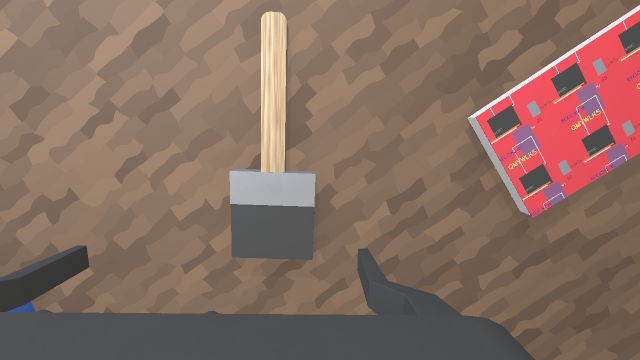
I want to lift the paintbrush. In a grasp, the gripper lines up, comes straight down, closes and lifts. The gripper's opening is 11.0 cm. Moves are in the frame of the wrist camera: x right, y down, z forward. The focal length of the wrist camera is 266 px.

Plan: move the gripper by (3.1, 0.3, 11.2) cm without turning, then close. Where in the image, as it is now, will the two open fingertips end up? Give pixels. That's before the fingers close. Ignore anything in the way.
(243, 220) and (375, 222)

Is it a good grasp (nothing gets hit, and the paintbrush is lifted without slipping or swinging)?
No
